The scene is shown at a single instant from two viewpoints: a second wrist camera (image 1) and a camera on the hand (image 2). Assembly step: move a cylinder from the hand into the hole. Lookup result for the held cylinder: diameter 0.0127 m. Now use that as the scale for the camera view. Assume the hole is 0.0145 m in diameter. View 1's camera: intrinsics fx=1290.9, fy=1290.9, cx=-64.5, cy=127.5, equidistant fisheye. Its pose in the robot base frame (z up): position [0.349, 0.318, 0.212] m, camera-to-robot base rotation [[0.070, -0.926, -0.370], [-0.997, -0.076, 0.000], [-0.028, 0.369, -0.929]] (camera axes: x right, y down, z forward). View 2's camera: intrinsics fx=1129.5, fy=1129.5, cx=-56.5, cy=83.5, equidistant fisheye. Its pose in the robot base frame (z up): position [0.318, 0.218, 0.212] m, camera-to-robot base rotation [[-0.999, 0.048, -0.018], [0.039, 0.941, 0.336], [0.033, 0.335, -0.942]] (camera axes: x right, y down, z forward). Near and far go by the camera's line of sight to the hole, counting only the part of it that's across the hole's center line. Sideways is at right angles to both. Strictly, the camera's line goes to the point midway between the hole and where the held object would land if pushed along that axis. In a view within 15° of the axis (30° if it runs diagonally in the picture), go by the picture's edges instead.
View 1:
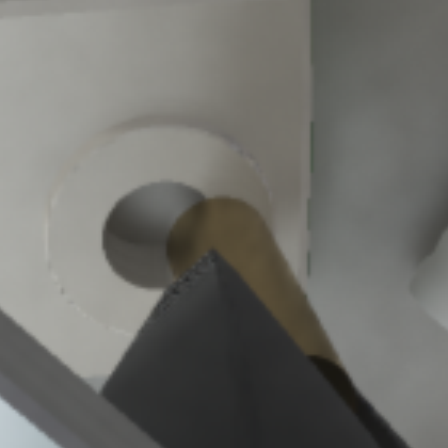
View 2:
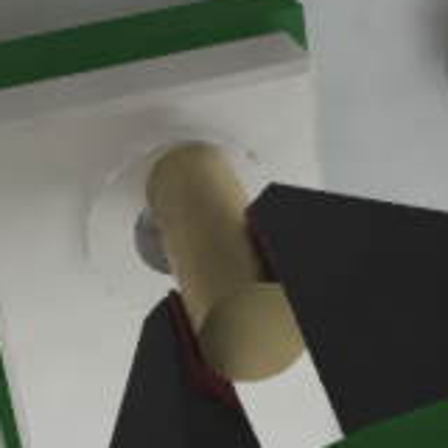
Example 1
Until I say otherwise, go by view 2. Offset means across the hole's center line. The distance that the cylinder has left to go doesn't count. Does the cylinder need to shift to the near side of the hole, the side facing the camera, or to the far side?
far
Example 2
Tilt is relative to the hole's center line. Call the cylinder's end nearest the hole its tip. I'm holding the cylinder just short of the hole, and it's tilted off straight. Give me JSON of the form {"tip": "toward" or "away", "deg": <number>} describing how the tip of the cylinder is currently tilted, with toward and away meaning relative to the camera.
{"tip": "away", "deg": 2}
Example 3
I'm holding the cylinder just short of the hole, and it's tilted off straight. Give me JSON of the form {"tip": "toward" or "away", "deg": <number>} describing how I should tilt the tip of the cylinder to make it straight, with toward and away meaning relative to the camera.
{"tip": "toward", "deg": 2}
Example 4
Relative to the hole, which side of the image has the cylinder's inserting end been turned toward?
Right
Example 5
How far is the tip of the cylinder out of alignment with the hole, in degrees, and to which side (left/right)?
2 degrees, right
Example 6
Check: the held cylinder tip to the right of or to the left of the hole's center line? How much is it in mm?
3.6 mm right
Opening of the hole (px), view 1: (162, 236)
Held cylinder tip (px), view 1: (218, 245)
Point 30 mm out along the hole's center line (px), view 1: (200, 371)
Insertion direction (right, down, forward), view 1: [0.03, -0.37, 0.93]
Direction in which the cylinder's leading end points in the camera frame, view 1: [0.01, -0.33, 0.95]
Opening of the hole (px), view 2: (184, 230)
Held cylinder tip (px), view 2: (191, 187)
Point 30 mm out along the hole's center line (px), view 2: (240, 345)
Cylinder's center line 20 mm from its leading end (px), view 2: (221, 254)
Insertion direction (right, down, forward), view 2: [-0.03, -0.33, 0.94]
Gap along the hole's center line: 0.5 mm
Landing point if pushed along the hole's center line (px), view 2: (190, 185)
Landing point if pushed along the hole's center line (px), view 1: (217, 244)
